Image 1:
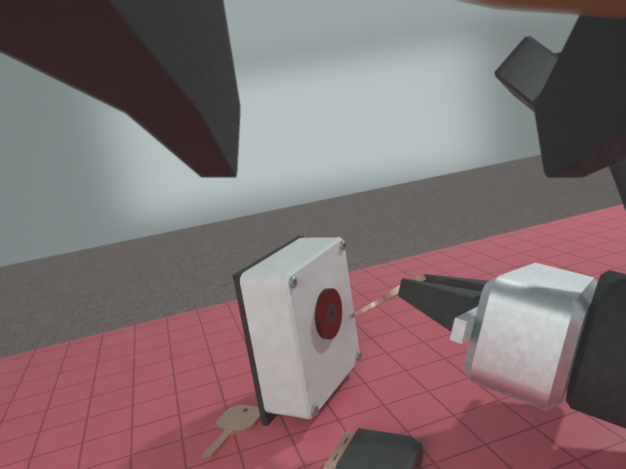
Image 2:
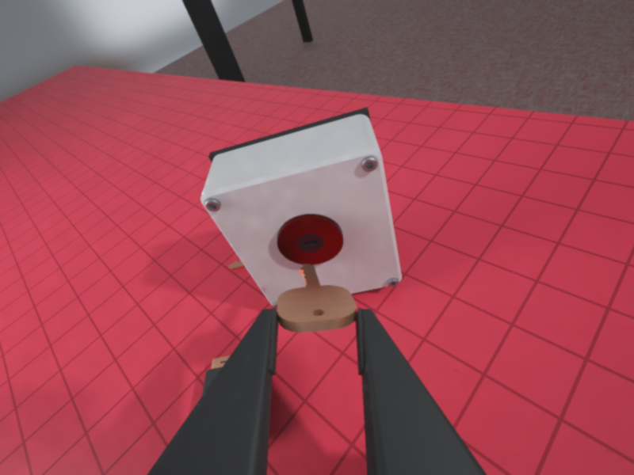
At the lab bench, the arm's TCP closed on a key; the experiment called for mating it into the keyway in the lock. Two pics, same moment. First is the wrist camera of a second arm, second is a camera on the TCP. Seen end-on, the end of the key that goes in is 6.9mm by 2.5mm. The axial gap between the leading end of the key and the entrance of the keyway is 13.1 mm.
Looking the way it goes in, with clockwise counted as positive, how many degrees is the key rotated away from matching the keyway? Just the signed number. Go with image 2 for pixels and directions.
+15
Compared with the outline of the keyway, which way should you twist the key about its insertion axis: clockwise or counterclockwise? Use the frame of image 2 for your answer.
Twist it counterclockwise.
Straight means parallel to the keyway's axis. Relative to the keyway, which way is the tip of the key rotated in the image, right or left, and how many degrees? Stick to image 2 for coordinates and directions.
Left, 5 degrees
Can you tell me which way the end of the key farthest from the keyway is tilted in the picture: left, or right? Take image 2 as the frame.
Right
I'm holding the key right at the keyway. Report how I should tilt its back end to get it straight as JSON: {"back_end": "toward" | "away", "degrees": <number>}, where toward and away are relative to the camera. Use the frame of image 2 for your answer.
{"back_end": "away", "degrees": 29}
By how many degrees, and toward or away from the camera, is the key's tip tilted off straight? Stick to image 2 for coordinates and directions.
29 degrees, away from the camera.
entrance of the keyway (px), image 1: (331, 313)
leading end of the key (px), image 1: (349, 317)
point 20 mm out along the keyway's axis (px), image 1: (361, 315)
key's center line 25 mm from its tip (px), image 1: (383, 298)
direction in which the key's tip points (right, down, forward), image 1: [-0.79, 0.50, 0.34]
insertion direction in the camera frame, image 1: [-0.88, 0.02, 0.48]
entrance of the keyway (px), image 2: (310, 243)
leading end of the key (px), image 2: (305, 266)
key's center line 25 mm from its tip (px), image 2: (311, 289)
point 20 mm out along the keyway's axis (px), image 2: (311, 276)
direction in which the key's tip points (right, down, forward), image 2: [-0.12, -0.26, 0.96]
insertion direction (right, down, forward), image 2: [-0.04, -0.70, 0.71]
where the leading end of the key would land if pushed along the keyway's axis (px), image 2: (305, 245)
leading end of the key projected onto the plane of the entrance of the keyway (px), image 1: (329, 316)
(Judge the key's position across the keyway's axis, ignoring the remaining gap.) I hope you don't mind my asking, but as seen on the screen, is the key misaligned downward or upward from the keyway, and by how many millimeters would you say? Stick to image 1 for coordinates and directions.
Downward, 2 mm
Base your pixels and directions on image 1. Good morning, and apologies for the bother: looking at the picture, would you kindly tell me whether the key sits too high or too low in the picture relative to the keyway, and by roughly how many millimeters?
Too low, by 2 mm
